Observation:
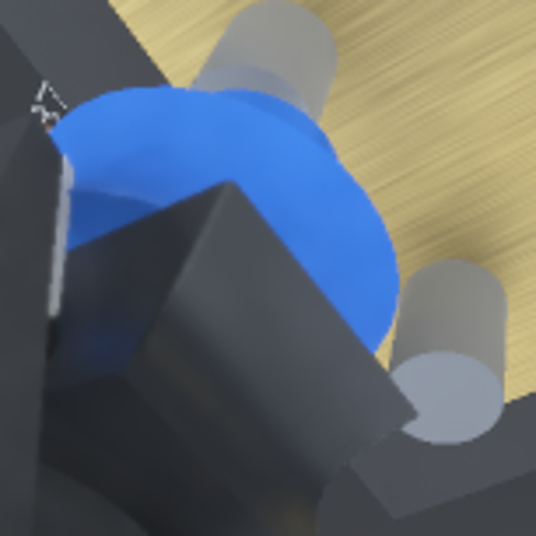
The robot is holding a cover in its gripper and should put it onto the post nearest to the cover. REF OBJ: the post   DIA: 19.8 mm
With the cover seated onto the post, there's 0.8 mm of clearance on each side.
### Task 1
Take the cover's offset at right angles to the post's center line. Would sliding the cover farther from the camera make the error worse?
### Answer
No
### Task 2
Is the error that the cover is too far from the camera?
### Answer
No
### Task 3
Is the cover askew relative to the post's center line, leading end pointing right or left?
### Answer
Right
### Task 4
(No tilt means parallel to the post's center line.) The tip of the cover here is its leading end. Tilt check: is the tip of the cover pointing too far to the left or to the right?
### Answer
right
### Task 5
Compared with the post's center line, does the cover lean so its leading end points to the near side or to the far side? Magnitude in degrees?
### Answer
Near side, 10°
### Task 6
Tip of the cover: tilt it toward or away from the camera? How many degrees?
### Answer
Away, 10°
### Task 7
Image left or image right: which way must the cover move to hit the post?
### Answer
Image left
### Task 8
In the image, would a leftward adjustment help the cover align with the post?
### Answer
Yes
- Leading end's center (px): (255, 164)
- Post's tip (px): (244, 127)
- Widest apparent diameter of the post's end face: 137 px
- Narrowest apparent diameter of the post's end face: 118 px
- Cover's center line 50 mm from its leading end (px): (97, 445)
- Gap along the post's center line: 12 mm
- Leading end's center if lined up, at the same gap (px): (225, 167)
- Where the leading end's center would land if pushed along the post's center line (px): (272, 124)
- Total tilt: 10°
